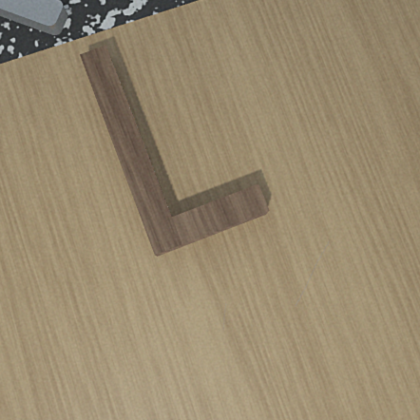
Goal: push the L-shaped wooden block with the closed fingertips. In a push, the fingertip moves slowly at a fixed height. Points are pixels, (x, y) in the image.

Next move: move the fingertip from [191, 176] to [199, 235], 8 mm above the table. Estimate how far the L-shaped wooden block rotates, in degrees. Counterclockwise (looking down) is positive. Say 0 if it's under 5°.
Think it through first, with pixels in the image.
In the image, it goes mostly down.
The center of mass is at [157, 169].
The push's line passes right of the center of mass.
Pushing down, right of the center of mass, turns it clockwise.
Answer: -8
